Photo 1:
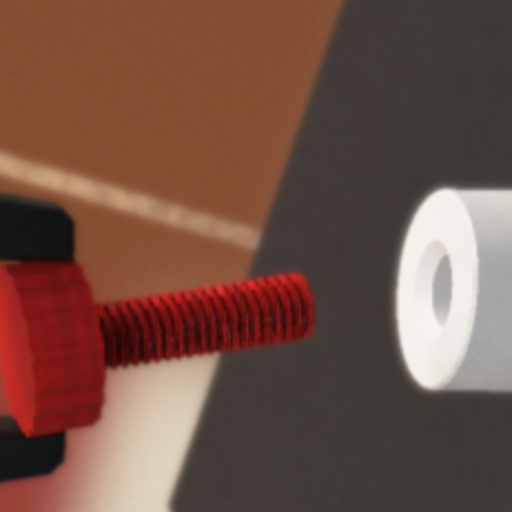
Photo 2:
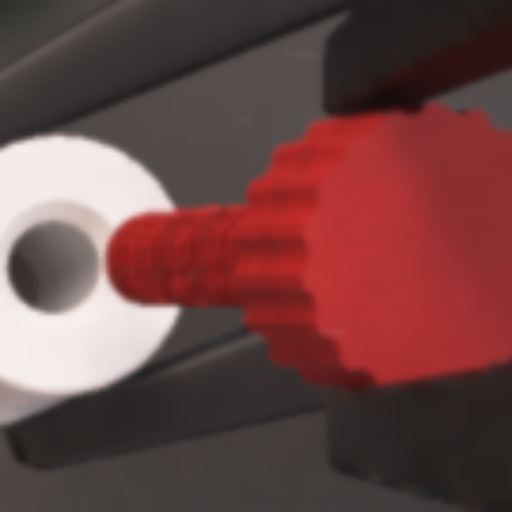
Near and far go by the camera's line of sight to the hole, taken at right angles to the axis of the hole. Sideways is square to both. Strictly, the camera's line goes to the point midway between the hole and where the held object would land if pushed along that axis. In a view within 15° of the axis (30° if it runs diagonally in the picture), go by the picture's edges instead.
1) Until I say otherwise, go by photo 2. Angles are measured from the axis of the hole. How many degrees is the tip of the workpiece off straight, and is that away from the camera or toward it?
8°, toward the camera

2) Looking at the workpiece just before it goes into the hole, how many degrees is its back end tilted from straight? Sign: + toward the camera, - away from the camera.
-8°

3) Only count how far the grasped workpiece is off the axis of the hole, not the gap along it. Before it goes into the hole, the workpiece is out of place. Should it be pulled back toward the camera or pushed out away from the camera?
Pulled back

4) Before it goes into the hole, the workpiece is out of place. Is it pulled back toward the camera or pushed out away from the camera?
Pushed out

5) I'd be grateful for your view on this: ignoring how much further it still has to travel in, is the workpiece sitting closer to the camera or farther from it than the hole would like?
farther

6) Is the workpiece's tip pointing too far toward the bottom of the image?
No

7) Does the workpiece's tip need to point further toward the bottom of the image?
Yes

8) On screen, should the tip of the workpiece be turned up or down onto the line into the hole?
down

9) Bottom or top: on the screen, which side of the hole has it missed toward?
bottom

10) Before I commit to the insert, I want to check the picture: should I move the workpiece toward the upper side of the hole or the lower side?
Move it toward the upper side in the picture.

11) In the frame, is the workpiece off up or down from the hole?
down
